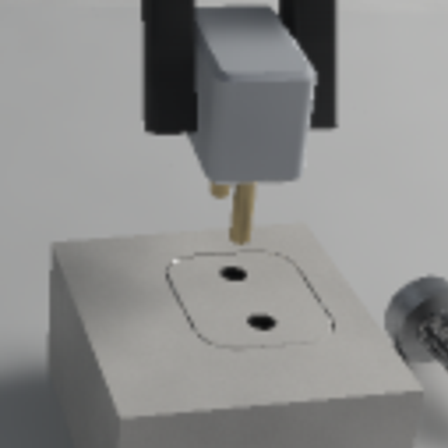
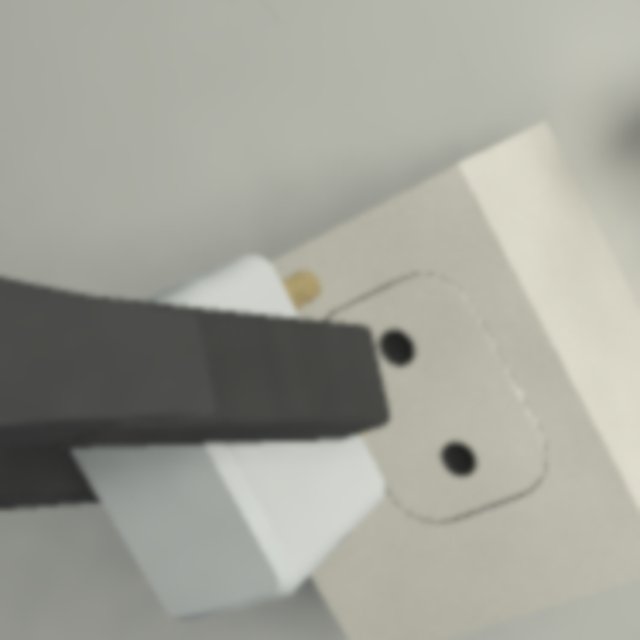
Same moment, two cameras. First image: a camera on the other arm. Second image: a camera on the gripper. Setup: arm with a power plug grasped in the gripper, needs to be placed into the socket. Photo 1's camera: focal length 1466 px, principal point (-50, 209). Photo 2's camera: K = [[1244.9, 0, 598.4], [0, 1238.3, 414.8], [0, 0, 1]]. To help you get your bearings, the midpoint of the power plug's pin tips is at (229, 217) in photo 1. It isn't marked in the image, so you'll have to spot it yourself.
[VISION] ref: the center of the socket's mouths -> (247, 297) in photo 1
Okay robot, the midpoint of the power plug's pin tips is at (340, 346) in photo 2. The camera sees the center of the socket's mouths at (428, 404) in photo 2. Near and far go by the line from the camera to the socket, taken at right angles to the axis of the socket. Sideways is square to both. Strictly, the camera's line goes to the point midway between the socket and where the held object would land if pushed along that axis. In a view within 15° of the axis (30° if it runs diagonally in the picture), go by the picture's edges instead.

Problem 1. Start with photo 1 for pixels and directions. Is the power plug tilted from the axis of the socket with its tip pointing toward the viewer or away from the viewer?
Away
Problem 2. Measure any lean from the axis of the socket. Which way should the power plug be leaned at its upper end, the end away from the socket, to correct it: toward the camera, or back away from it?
Back away from it
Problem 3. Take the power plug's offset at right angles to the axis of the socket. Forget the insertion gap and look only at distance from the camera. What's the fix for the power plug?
Move it toward the camera.
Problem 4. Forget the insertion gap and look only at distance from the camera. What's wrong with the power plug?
Too far from the camera.
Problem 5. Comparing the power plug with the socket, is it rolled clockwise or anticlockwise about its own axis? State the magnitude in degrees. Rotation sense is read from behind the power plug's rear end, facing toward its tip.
4.3 degrees clockwise
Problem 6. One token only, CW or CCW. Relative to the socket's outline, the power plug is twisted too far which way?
CW
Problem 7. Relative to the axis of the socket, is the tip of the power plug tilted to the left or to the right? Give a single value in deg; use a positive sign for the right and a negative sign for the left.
-0.4
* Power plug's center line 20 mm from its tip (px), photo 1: (237, 133)
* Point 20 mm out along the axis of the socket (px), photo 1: (256, 213)
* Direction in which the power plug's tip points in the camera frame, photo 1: [0.01, 0.86, 0.51]
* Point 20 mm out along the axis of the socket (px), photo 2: (363, 459)
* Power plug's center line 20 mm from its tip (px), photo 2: (262, 403)
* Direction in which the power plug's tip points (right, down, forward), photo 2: [0.30, -0.40, 0.86]
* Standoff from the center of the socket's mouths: 11.4 mm
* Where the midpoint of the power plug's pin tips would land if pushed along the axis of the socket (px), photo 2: (378, 320)
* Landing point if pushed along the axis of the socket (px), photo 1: (224, 262)
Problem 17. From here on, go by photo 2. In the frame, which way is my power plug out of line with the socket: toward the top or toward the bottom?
top
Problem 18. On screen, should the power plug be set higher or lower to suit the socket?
lower
